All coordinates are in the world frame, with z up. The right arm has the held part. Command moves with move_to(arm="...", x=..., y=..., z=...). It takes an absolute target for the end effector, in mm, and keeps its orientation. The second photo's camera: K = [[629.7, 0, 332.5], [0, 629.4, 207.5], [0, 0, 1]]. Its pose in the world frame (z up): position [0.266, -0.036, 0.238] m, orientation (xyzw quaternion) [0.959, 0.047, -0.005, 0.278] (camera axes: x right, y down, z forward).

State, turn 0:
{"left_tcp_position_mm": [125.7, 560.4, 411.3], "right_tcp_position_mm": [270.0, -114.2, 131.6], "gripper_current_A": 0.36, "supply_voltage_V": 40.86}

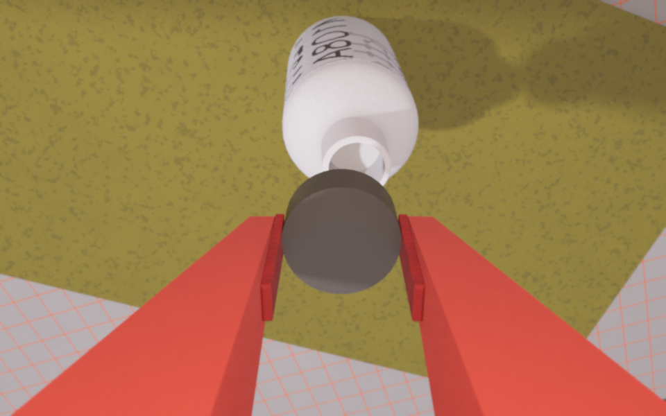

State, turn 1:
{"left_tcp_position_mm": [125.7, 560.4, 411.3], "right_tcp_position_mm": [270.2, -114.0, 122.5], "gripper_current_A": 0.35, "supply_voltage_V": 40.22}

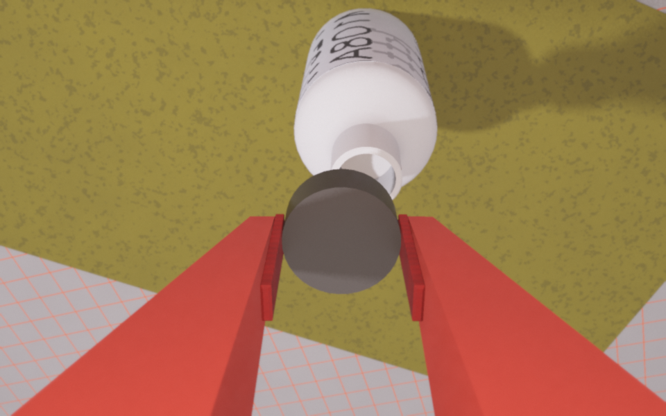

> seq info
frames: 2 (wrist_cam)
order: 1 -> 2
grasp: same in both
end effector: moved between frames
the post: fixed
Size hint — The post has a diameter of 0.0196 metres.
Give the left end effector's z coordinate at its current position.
411.3 mm
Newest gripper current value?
0.35 A
